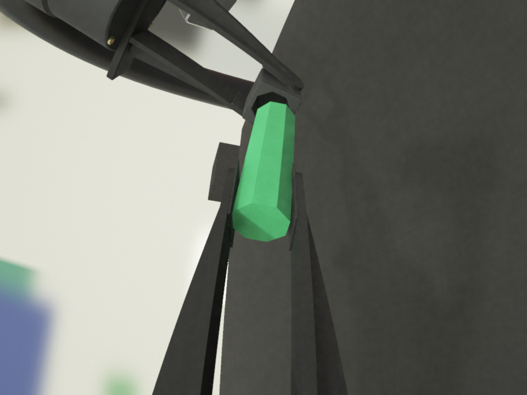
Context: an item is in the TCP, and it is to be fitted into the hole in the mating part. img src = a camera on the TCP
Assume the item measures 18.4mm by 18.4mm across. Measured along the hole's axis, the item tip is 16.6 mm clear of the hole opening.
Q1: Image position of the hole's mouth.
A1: (271, 109)
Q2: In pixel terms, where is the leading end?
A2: (275, 119)
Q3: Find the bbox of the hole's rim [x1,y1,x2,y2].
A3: [252, 92, 290, 125]
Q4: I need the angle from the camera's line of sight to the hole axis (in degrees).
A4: 28°
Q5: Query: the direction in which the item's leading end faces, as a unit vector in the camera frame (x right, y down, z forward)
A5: [0.10, -0.72, 0.68]
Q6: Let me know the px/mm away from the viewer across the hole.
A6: 1.6
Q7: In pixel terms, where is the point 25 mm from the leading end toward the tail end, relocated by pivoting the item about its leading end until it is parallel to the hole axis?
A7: (273, 148)
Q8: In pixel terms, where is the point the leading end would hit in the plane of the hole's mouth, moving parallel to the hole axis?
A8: (275, 103)
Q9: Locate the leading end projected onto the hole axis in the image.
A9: (270, 125)
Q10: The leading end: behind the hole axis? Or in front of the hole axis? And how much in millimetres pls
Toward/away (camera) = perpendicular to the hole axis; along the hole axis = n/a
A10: In front, 3.6 mm
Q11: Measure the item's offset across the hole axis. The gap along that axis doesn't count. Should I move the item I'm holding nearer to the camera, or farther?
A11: I should move it farther.
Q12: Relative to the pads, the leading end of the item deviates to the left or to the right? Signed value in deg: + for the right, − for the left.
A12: +3
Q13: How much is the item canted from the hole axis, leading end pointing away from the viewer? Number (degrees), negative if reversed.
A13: -1
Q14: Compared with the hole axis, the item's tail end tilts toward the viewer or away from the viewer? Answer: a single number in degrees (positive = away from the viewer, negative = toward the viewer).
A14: +1
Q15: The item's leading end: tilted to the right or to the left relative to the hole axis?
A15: Right
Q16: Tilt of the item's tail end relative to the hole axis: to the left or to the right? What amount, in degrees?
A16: Left, 3°
